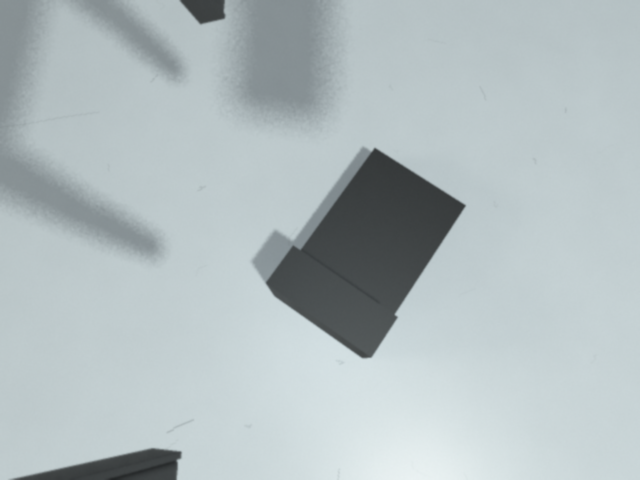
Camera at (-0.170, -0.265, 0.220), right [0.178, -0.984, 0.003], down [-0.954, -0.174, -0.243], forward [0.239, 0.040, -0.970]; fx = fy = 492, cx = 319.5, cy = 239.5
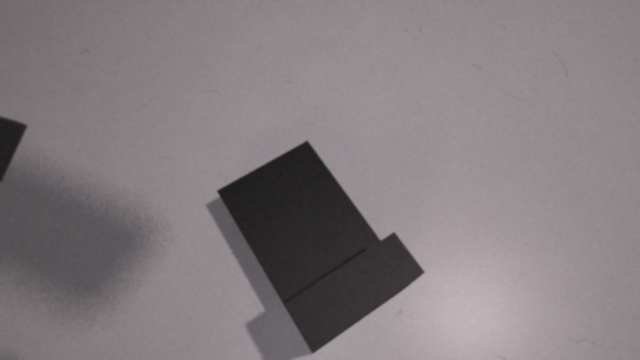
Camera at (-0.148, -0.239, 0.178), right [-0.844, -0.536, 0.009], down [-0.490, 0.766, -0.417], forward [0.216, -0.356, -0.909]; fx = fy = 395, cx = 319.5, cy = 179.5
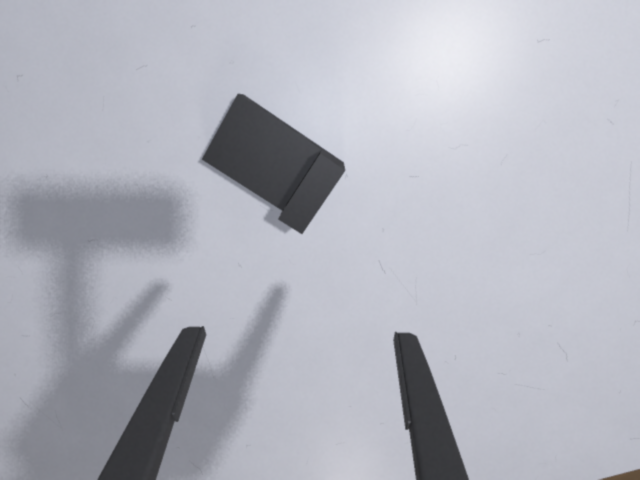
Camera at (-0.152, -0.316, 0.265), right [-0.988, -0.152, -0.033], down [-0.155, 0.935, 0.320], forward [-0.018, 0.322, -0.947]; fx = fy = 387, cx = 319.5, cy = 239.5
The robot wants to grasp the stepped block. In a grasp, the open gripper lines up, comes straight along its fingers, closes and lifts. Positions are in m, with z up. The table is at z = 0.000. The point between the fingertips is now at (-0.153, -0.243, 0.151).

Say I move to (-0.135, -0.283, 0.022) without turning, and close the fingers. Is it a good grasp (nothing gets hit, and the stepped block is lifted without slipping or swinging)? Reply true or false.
true

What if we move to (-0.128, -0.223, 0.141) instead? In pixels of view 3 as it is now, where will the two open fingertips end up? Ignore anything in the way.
(148, 352) and (315, 357)
